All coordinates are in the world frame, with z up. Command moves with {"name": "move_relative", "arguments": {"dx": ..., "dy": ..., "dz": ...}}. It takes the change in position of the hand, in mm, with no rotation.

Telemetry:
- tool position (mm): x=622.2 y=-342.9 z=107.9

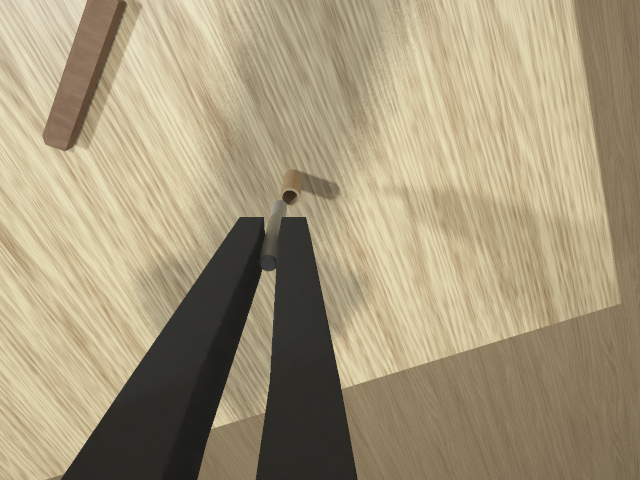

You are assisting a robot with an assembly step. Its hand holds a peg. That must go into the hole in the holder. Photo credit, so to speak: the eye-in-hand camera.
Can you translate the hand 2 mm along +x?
{"name": "move_relative", "arguments": {"dx": 2.0, "dy": 0.0, "dz": 0.0}}
